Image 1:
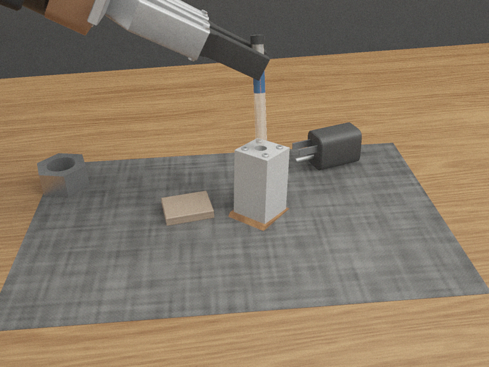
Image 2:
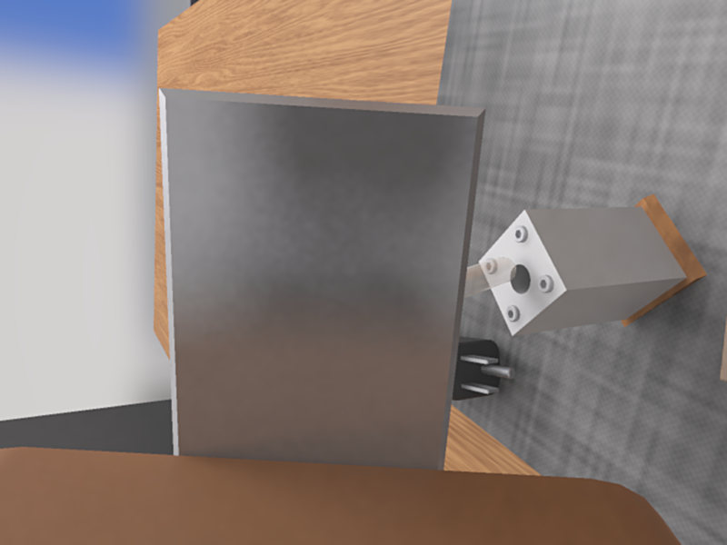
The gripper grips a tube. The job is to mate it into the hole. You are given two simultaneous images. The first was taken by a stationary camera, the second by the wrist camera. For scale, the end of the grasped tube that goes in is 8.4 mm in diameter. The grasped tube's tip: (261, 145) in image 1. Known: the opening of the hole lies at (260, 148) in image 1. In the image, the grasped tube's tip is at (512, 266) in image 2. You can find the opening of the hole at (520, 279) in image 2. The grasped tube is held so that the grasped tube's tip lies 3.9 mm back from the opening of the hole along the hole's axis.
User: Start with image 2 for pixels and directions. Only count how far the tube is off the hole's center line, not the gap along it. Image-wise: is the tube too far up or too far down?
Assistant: Too far up
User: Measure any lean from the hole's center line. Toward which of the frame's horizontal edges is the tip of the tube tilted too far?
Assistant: Toward the top edge
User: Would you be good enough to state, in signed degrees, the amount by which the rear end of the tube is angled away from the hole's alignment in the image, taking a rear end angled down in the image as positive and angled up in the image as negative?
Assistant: +12°
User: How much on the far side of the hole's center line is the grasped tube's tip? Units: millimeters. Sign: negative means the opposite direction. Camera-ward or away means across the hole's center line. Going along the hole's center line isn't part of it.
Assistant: -1
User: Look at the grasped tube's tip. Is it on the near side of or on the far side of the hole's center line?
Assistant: Near side
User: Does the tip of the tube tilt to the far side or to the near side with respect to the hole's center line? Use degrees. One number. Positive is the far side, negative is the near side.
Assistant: -1
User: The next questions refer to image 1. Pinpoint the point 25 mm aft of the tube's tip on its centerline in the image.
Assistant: (260, 112)
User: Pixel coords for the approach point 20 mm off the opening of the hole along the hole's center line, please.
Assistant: (261, 123)
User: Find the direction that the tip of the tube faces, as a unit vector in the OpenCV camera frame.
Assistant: [0.05, 0.96, 0.28]
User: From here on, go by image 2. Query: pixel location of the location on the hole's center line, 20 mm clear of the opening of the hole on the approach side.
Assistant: (469, 283)
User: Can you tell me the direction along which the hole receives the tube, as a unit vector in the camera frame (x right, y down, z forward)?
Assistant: [0.90, -0.07, 0.43]
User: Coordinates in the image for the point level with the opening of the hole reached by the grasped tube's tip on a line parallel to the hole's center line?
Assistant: (522, 265)
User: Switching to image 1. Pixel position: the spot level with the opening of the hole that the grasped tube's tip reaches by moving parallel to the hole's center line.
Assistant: (261, 150)
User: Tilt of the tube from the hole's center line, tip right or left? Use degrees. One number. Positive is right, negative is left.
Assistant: 4
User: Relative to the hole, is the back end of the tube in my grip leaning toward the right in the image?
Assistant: No
